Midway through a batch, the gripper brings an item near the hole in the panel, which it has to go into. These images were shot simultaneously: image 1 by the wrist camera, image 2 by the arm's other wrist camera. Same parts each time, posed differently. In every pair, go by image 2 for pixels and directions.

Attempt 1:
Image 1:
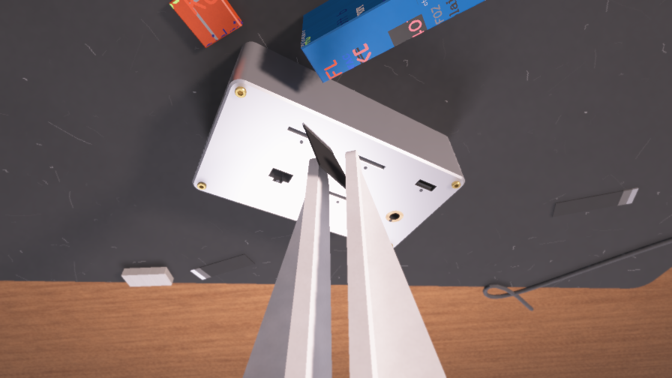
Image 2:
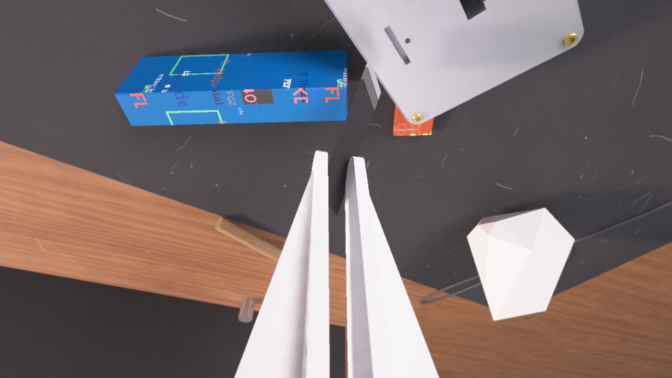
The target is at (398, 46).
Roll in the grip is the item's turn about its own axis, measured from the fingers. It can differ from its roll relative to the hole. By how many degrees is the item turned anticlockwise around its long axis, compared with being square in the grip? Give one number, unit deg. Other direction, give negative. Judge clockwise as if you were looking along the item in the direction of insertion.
31

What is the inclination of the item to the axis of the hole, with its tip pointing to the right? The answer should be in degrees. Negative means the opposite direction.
21

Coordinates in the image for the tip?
(374, 76)

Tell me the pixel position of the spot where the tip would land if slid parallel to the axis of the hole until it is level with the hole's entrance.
(373, 60)

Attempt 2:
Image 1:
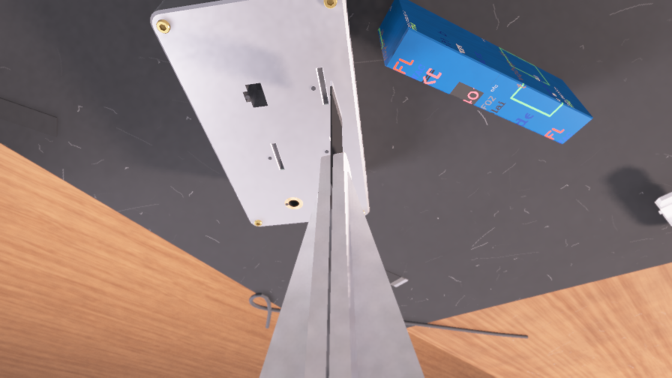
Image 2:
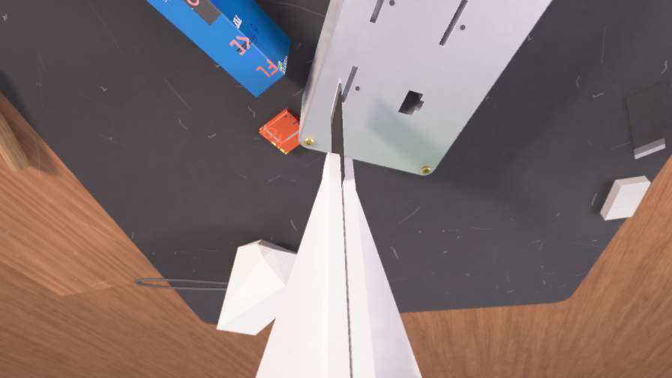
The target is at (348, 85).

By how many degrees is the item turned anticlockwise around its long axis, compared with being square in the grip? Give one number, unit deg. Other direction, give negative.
0

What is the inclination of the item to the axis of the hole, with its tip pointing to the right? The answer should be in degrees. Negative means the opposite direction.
0

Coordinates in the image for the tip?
(335, 96)

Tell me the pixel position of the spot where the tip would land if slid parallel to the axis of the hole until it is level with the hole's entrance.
(335, 82)

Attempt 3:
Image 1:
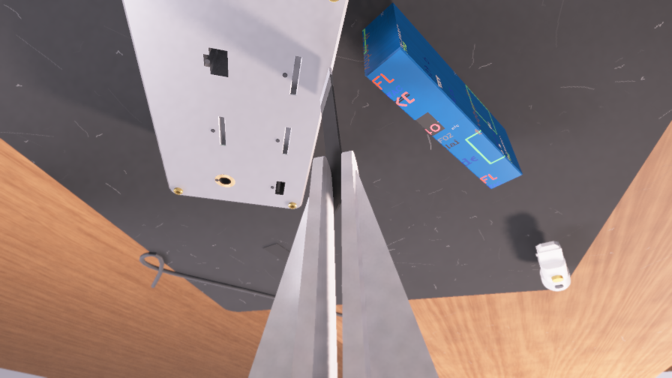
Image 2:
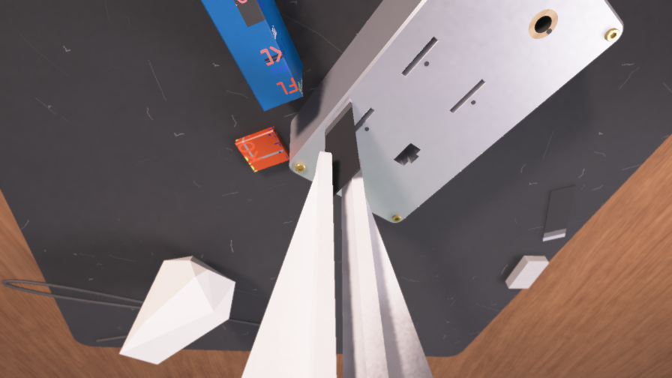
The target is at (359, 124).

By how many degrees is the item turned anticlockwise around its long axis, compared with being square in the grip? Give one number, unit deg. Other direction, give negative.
-28

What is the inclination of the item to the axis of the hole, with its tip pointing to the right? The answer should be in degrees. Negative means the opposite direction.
2

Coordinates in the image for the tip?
(338, 113)

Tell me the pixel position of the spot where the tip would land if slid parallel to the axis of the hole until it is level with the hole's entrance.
(337, 111)

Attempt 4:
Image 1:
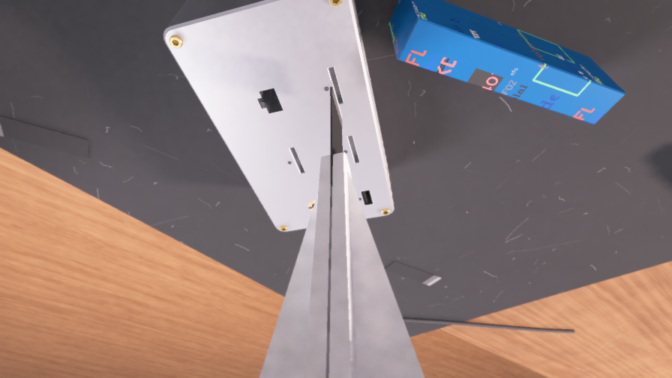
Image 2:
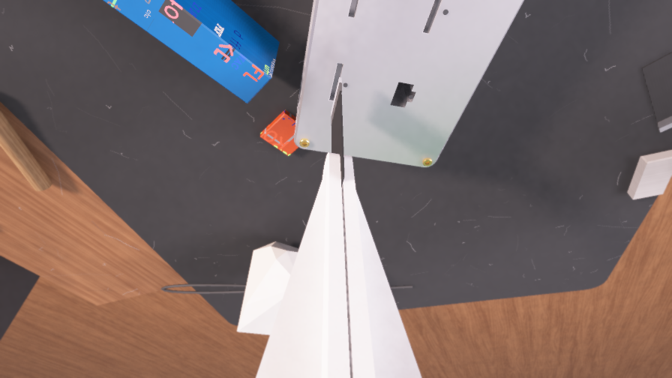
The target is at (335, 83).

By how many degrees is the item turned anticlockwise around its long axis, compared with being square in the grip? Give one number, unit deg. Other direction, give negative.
0

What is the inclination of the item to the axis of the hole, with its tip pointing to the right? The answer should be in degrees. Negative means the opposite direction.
0

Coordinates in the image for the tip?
(336, 95)

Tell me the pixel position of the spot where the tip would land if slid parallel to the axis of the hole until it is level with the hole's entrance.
(335, 83)
